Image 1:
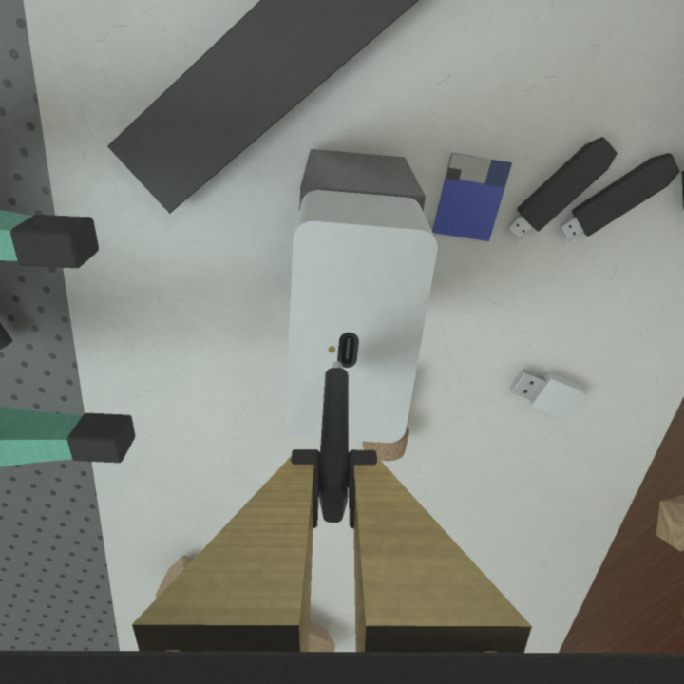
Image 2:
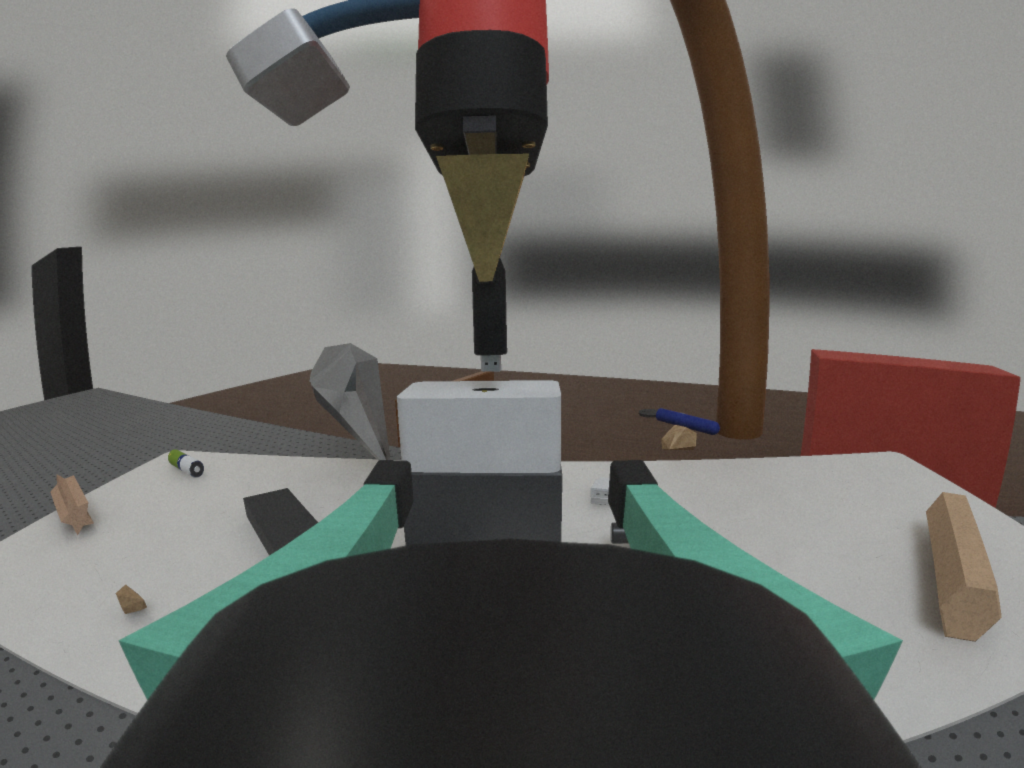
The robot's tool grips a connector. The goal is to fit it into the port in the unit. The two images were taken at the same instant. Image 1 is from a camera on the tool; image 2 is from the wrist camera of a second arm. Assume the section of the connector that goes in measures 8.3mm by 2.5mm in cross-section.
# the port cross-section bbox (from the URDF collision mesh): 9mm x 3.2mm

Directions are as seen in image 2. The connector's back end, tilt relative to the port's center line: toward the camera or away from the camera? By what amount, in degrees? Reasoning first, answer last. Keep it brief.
If it were straight, the connector would be seen about 80° from end-on
It's seen about 80° from end-on
Its back end leans 80 - 80 = 0°
=> 0°
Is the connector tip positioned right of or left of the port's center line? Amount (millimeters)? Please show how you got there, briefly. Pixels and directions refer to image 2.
Tip at x=491, y=371, port at x=485, y=389
Gap along the axis ≈ 8.2 mm
Pushed straight in, it lands at x=491, y=390
Its miss has a component of 6.1 px right
Scale that way ≈ 2.41 px/mm
Offset = 6.1 / 2.41 = 2.5 mm
=> 2.5 mm right
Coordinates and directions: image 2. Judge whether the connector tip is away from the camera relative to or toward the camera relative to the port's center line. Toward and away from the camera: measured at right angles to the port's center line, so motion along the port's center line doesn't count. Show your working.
Image 2: tip at x=491, y=371, port at x=485, y=389
Image 1: tip at x=337, y=374, port at x=348, y=350
Let g be the gap along the axis, d the offset away from image 2's camera, and s the offset to the right in image 2
s ≈ 2.5 mm
In image 2 it looks 7.5 mm out along the axis: 0.98 g + 0.2 d = 7.5
In image 1 it looks -3.0 mm across the axis (right is positive): 1.0 d - 0.01 s = -3.0
Solving: g = 8.3 mm, d = -3.0 mm
=> toward
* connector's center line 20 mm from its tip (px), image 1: x=335, y=420
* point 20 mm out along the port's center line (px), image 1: x=348, y=391
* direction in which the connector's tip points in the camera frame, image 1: [0.01, -0.49, 0.87]
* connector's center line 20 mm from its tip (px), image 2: x=489, y=322
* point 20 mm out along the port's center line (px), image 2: x=484, y=341
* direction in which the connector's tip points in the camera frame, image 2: [0.02, 0.98, 0.22]
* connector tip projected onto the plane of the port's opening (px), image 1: x=337, y=358
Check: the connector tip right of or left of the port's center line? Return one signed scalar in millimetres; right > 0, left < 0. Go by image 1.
-3.0
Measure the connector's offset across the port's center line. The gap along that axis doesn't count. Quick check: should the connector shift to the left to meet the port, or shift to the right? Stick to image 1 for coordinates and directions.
It should shift to the right.
